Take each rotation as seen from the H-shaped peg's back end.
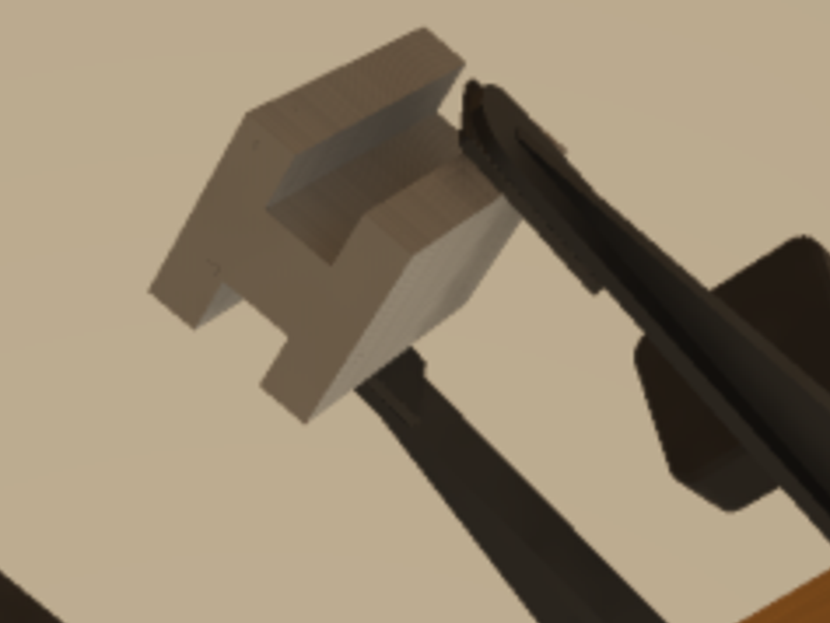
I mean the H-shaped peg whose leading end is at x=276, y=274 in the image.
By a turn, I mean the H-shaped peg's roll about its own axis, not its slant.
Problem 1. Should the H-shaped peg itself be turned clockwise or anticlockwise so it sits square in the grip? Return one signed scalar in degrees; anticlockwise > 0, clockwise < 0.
18
